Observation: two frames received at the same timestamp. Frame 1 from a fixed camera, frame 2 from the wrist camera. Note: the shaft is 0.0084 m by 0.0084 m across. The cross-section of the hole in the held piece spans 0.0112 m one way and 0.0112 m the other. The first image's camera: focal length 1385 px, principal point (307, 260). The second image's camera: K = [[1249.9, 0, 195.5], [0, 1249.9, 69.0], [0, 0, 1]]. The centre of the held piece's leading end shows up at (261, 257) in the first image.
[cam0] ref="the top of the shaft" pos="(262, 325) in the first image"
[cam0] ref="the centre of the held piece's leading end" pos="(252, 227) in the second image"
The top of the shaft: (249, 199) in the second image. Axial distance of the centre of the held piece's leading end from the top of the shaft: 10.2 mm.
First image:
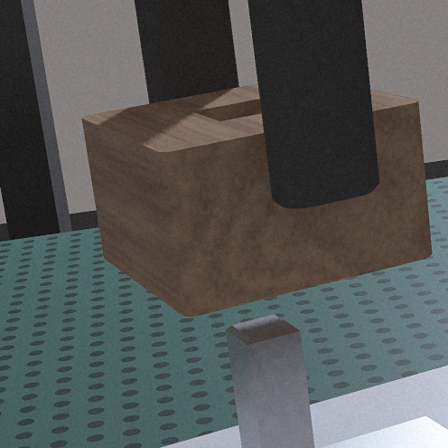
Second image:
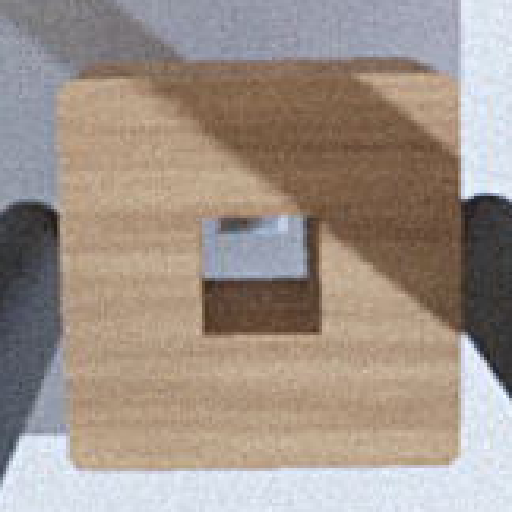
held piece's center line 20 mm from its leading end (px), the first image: (244, 121)
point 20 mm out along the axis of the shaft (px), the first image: (244, 193)
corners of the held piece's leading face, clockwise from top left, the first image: (101, 258), (321, 208), (437, 256), (185, 319)
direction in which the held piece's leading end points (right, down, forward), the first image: [0.11, 0.95, 0.28]
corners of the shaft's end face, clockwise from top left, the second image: (220, 171), (278, 170), (279, 227), (221, 228)
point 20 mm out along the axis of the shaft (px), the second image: (256, 235)
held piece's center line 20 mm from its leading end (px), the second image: (260, 271)
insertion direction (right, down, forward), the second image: [0.01, -0.08, 1.00]
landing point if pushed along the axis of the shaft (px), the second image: (249, 209)
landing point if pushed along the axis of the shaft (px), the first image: (269, 323)

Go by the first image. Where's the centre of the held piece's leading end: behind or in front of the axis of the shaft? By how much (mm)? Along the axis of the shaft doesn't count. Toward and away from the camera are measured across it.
behind, 0.4 mm

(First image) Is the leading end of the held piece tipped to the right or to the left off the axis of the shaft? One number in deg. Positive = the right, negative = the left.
0

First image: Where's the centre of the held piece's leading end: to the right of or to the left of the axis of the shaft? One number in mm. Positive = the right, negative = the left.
+1.2

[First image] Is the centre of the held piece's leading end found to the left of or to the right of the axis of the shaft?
right
